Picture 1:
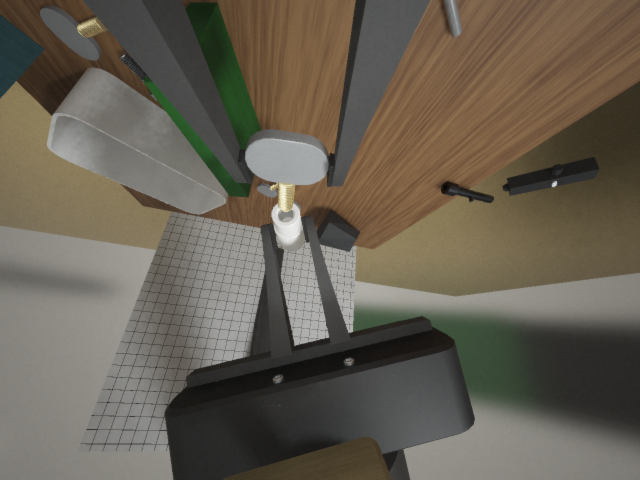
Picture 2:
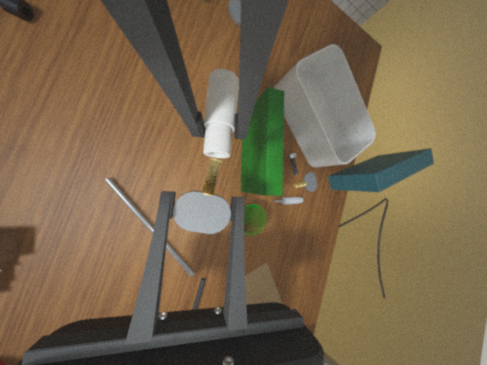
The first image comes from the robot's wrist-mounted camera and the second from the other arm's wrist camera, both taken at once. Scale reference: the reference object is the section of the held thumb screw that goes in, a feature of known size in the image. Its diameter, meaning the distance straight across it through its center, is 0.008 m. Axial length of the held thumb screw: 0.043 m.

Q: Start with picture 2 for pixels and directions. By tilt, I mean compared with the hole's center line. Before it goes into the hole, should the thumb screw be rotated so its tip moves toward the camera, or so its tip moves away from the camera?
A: It should be rotated so its tip moves away from the camera.
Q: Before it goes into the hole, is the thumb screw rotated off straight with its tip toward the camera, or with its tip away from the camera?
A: It's rotated with its tip toward the camera.
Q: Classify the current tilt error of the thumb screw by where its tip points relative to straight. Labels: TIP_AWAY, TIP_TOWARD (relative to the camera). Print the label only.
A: TIP_TOWARD
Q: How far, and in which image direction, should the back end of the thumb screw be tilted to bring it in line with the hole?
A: 8° to the right
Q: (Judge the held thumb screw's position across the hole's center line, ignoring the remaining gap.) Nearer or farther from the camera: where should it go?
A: nearer
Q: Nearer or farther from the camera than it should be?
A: farther
